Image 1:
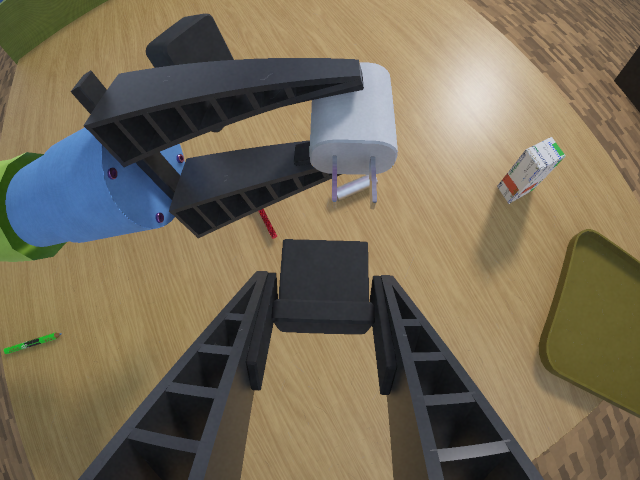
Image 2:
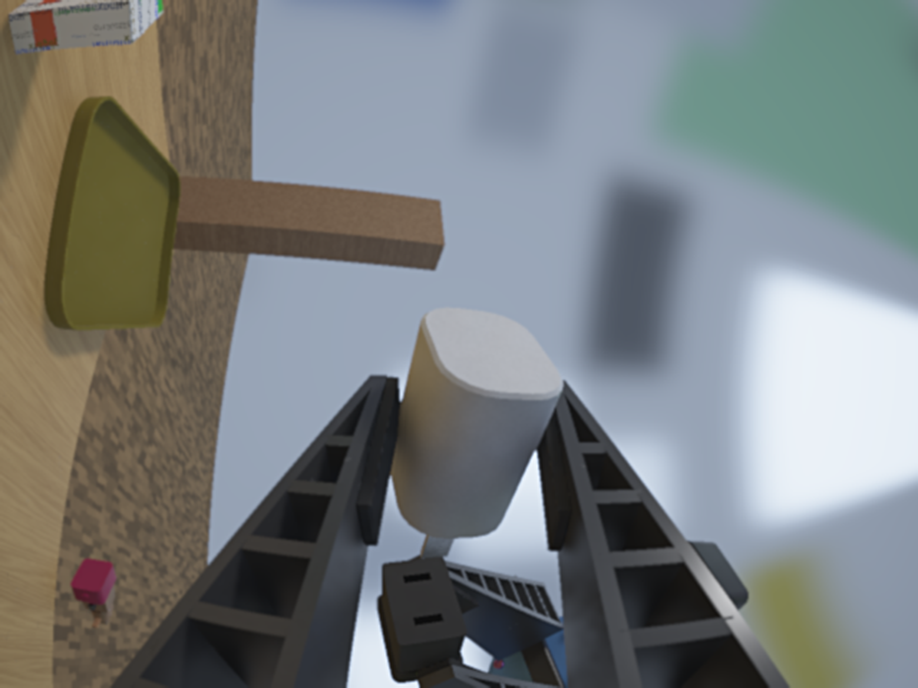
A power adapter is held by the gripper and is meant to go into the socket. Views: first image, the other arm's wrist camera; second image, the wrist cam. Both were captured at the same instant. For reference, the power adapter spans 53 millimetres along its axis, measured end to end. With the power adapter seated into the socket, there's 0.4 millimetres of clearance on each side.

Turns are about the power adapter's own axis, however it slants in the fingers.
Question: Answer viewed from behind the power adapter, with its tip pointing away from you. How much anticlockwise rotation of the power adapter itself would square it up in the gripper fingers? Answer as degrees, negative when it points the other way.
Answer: -16
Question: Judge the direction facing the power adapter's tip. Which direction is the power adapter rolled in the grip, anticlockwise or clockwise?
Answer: clockwise
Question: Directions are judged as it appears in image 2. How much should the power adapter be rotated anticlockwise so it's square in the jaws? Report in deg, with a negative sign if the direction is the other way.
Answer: -16
